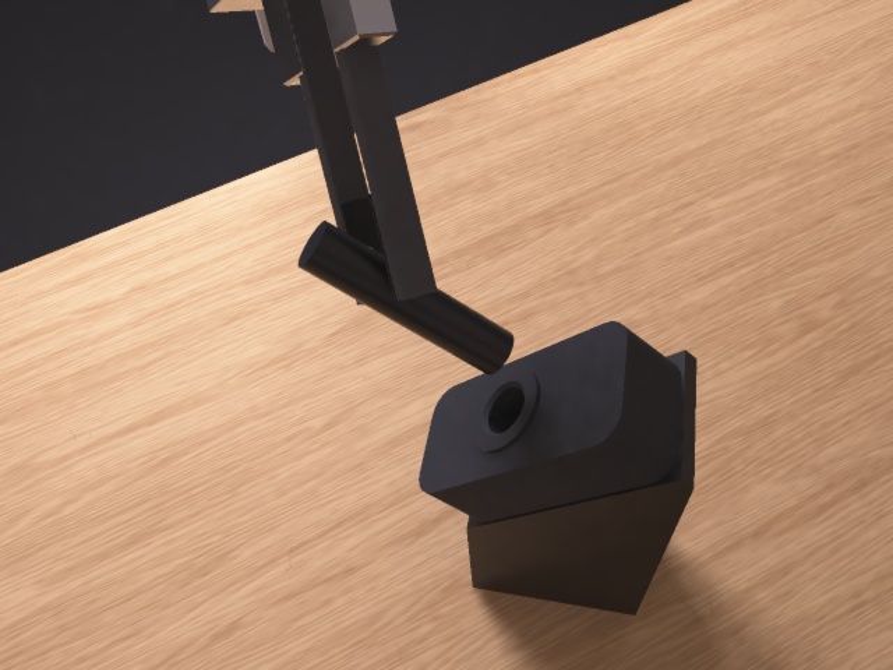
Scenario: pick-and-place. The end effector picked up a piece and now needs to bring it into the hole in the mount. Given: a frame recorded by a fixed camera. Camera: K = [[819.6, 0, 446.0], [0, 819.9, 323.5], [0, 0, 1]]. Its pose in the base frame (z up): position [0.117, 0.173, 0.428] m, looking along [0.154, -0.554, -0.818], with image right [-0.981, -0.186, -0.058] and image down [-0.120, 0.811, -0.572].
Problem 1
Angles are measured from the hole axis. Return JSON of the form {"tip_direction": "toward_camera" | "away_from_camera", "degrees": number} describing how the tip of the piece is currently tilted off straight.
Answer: {"tip_direction": "toward_camera", "degrees": 5}

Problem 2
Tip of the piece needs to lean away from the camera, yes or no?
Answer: Yes

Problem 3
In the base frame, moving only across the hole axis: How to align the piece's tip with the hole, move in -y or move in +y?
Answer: +y

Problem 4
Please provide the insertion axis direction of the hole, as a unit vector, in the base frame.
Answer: [-0.71, 0.00, -0.70]

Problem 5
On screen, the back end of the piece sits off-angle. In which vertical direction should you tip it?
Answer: Up

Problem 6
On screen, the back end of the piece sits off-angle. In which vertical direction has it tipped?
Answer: Down

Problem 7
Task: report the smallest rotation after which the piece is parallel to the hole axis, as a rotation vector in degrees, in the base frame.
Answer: [-1, -6, 1]

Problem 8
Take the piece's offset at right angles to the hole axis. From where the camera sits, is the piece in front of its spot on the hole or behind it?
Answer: in front

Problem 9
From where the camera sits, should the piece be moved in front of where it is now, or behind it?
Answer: behind
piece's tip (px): [498, 353]
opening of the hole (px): [503, 408]
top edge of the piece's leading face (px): [510, 332]
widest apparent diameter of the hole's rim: 52 px
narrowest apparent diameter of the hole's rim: 29 px
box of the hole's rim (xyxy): [485, 384, 521, 431]
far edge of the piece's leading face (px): [489, 347]
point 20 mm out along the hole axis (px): [466, 385]
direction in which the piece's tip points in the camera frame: [0.80, 0.47, 0.38]
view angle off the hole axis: 56°
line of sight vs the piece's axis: 63°
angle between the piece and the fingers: 47°
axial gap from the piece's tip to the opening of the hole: 19 mm
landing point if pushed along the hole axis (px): [533, 376]
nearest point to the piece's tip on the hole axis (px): [467, 386]
